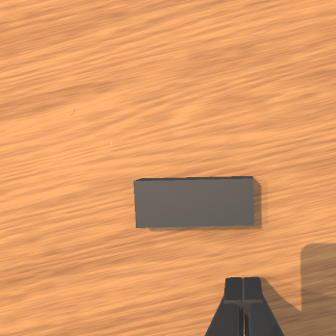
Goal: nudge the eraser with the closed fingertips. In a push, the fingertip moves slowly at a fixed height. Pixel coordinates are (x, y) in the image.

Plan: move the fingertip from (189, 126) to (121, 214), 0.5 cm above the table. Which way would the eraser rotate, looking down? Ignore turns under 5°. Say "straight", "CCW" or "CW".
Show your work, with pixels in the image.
In the image, it goes mostly down.
The center of mass is at (195, 201).
The push's line passes left of the center of mass.
Pushing down, left of the center of mass, turns it counterclockwise.
Answer: CCW
